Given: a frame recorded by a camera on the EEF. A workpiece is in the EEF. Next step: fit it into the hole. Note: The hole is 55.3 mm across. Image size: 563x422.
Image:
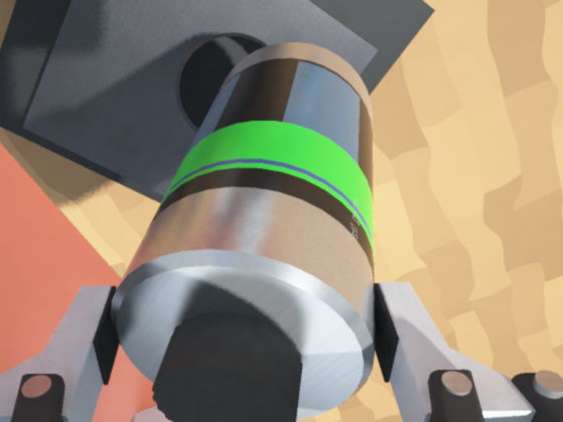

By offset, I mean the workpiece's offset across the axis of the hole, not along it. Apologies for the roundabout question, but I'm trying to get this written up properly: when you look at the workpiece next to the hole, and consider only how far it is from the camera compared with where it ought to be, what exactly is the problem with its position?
It's too close to the camera
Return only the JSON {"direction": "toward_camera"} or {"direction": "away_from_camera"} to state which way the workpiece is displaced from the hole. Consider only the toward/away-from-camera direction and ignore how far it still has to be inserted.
{"direction": "toward_camera"}
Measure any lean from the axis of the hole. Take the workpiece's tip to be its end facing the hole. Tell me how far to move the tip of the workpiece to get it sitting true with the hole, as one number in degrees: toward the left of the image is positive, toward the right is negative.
15°
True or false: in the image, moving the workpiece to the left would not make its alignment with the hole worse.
True
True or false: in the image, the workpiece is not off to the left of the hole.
True
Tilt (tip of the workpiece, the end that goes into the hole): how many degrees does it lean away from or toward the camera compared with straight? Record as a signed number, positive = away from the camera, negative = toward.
-3°
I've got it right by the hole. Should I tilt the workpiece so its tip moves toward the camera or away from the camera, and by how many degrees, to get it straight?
Tip away from the camera, 3°
